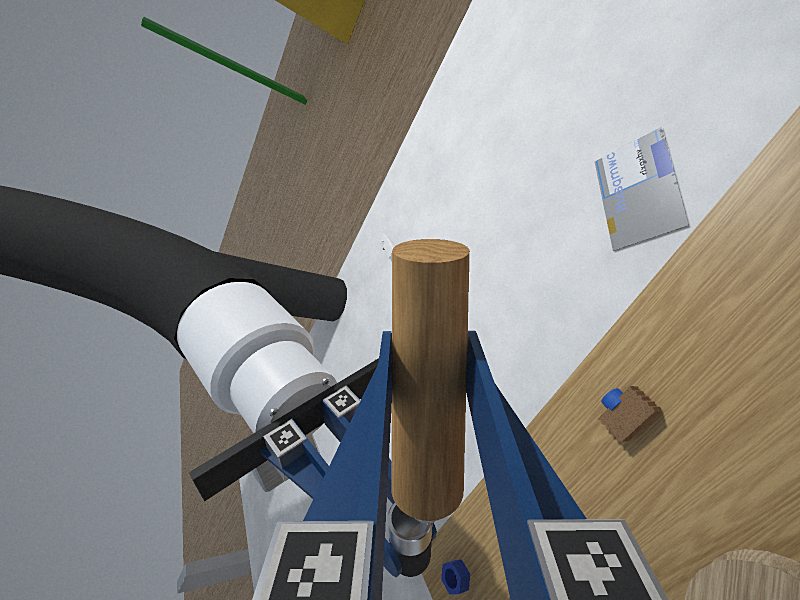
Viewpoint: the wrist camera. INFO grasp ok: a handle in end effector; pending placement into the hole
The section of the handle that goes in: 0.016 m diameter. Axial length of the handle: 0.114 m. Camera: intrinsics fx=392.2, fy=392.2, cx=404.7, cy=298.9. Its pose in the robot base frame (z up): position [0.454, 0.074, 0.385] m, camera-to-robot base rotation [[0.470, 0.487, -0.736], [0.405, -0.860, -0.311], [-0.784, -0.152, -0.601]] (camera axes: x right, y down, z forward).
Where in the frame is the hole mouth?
[410, 517]

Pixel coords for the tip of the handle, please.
[427, 507]

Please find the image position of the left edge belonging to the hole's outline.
[391, 516]

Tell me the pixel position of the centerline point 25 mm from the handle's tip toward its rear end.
[427, 464]

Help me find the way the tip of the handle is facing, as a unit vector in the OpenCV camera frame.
[0.01, 0.91, 0.42]

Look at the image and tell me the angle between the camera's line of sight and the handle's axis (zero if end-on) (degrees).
37

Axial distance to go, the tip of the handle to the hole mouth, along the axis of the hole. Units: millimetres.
7.6 mm

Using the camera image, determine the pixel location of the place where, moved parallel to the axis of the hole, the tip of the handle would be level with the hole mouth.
[426, 516]

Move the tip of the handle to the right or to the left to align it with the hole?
left

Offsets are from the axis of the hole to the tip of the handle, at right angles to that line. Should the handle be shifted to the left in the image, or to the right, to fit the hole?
It should be shifted to the left.

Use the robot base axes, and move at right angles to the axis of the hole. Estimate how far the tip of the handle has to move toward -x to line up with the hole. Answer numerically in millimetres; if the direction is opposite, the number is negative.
3.2

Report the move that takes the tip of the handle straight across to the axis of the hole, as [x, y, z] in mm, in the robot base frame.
[-3.2, -3.1, 5.8]

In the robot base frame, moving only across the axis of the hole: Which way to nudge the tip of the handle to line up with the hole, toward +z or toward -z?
+z

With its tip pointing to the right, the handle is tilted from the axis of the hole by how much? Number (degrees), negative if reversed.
0

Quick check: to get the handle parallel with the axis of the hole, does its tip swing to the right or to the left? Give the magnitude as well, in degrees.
0°

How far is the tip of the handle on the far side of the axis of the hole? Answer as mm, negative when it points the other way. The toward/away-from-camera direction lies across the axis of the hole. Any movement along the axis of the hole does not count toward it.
0.6

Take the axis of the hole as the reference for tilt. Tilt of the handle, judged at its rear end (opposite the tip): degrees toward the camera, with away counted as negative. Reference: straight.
-9°

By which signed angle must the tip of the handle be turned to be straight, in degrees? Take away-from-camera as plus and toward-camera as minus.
+9°
